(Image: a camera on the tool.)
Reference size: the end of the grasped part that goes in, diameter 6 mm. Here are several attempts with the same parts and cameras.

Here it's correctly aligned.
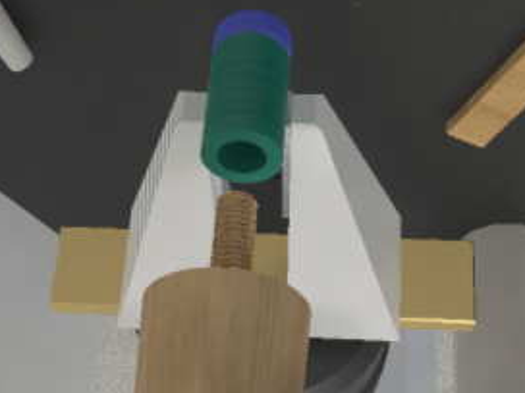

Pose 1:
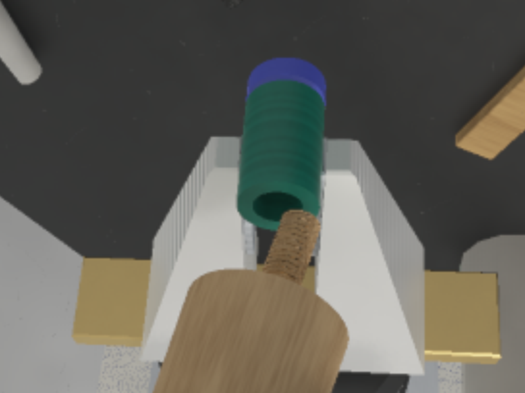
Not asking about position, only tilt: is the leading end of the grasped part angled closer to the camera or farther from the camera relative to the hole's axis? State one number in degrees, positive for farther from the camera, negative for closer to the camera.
4
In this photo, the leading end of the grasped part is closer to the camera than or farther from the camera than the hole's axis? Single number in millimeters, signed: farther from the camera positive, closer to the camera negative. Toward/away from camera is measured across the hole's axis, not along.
0
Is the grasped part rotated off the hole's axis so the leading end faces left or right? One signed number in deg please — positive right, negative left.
13
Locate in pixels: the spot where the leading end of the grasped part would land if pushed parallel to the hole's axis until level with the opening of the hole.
[302, 208]

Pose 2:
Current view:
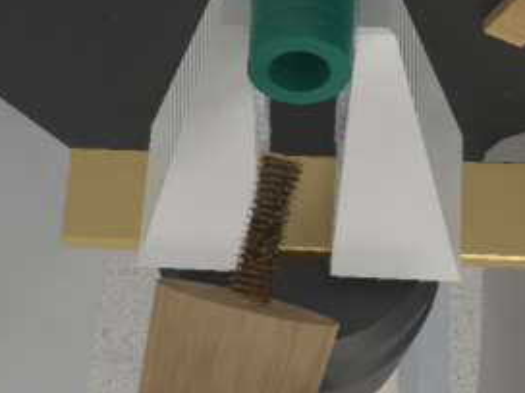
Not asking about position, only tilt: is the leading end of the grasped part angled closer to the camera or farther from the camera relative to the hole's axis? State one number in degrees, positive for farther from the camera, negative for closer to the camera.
-27
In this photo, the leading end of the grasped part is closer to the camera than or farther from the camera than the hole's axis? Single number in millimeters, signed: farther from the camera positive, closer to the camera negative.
3
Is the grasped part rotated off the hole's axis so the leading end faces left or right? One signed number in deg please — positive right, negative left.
10
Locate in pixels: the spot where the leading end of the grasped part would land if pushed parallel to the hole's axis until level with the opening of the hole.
[288, 89]

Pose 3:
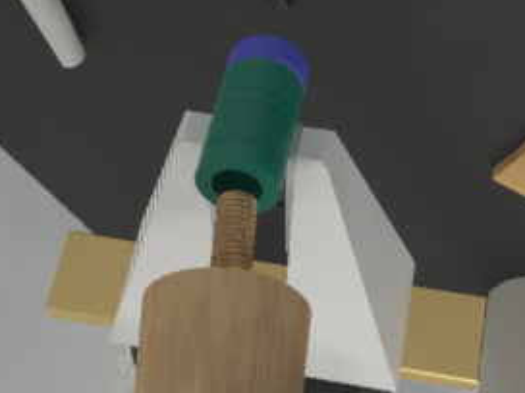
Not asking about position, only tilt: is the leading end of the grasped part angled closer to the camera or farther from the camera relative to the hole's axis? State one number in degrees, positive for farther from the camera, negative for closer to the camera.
0
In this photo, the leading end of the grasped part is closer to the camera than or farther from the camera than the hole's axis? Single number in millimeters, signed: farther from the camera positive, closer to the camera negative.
3
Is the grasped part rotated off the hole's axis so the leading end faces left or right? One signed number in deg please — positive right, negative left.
-7
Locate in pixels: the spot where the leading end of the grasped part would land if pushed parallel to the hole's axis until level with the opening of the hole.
[237, 199]
